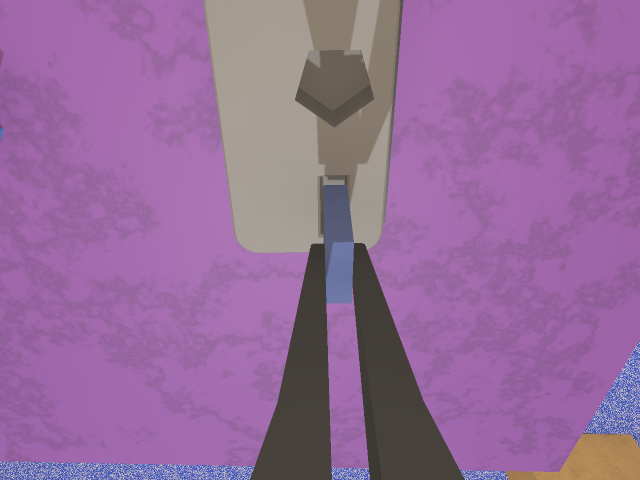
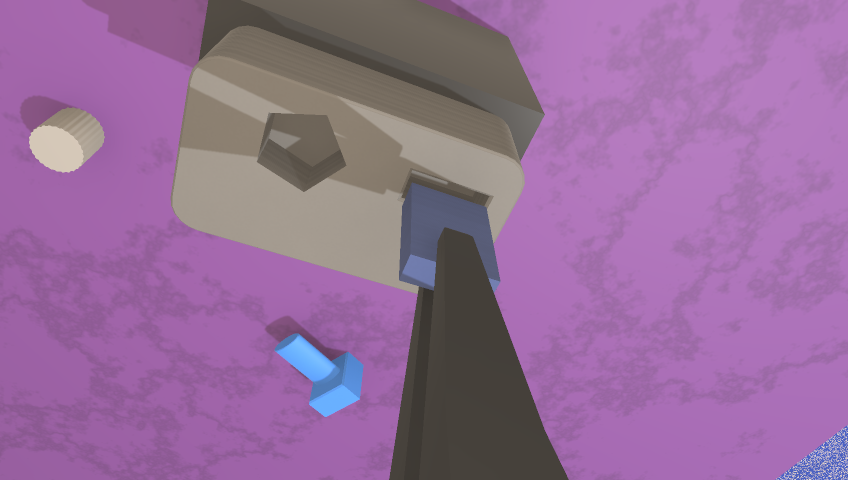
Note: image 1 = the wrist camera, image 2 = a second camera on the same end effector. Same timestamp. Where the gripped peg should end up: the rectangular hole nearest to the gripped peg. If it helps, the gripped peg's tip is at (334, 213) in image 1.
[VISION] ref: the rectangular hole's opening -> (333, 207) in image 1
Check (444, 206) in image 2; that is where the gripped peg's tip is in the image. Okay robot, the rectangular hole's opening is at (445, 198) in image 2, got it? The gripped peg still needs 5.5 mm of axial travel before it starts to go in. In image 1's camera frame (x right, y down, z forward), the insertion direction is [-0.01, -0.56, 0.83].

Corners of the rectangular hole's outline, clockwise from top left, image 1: (320, 177), (347, 177), (346, 235), (320, 235)
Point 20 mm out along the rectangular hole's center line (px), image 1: (335, 238)
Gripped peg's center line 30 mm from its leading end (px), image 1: (338, 265)
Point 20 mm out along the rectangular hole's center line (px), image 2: (448, 236)
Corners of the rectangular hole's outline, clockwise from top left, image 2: (412, 171), (489, 197), (476, 223), (401, 199)
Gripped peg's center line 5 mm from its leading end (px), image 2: (445, 215)
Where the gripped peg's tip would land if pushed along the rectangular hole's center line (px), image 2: (443, 196)
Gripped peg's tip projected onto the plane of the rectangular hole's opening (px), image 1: (334, 205)
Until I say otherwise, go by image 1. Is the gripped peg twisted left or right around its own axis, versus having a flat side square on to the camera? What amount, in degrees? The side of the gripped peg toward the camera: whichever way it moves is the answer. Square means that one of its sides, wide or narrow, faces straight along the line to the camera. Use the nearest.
Right, 3.8°
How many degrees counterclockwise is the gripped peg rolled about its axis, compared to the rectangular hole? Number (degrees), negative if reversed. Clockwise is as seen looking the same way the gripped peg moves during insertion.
0.0
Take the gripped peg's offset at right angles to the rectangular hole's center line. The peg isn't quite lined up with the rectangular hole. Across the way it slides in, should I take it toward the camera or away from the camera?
away
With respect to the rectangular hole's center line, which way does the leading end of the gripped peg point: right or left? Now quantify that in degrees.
0.0°
